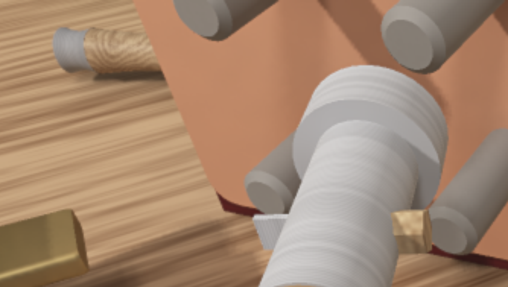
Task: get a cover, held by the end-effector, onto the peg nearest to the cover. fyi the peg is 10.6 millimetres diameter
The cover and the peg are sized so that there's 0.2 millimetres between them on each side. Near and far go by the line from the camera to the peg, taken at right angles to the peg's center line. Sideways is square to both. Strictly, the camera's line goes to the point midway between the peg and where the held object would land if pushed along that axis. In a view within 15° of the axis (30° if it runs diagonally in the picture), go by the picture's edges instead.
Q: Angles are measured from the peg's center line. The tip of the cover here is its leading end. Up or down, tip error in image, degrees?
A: Up 13°
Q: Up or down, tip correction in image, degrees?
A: Down 13°
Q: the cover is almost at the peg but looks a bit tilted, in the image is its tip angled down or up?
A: its tip is angled up.
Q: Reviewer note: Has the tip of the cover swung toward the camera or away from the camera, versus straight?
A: The tip has swung 15° away from the camera.
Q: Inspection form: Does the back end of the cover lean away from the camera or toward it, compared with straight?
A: The back end leans 15° toward the camera.
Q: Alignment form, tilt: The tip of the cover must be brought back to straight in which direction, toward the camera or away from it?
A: The tip must be brought back 15° toward the camera.
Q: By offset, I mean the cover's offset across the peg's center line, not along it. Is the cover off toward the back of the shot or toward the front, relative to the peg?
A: Toward the back
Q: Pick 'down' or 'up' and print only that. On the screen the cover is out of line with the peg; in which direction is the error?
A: down
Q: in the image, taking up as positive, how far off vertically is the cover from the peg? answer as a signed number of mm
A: -5 mm
